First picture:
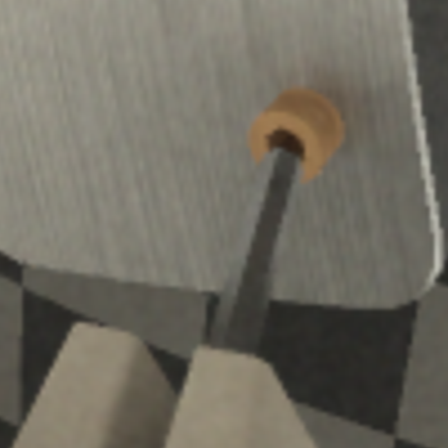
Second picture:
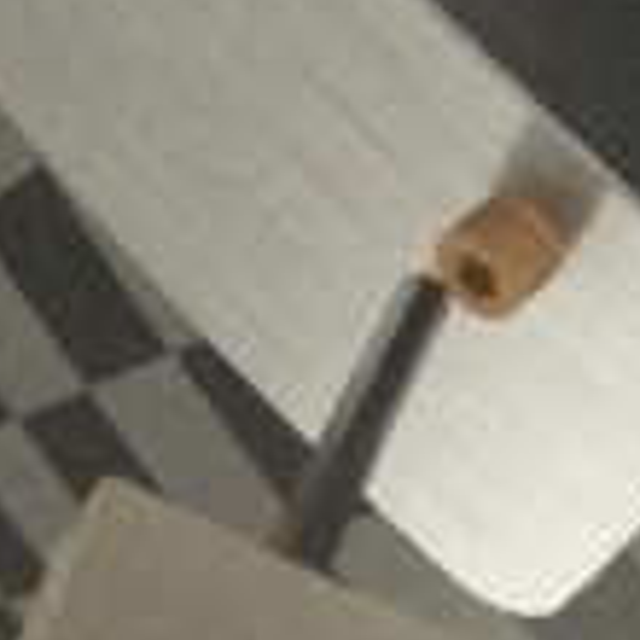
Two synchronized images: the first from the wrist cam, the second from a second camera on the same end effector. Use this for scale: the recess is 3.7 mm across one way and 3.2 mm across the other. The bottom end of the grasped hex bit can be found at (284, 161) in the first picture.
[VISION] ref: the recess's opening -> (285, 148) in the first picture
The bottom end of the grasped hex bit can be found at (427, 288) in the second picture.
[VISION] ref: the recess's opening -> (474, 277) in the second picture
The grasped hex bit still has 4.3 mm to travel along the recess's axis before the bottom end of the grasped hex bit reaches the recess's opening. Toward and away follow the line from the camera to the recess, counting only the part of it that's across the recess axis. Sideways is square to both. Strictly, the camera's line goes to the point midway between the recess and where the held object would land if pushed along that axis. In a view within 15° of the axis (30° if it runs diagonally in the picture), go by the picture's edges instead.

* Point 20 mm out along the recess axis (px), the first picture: (181, 272)
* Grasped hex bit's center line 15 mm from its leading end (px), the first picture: (242, 311)
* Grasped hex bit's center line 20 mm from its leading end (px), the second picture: (304, 542)
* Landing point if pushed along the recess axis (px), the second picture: (471, 252)
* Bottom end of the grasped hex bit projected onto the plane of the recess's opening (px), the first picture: (303, 138)
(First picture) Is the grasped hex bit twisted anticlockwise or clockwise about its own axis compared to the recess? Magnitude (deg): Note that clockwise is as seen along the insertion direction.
Unclear from this view: probably between 16° clockwise and 12° anticlockwise. A closer look or another angle would help.
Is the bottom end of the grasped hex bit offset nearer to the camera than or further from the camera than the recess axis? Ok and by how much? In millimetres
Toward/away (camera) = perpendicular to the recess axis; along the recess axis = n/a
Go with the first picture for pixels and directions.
Nearer, 1.9 mm
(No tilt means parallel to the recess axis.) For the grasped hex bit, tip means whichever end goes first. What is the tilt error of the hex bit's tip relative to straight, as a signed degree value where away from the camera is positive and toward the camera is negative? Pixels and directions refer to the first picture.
-10°
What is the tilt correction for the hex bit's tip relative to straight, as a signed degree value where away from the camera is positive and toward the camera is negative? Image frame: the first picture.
+10°
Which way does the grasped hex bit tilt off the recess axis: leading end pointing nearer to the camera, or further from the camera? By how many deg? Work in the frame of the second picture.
Further, 8°
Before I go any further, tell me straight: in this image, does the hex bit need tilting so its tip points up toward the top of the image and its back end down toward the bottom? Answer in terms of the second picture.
No
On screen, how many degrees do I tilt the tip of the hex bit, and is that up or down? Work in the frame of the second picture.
17°, down
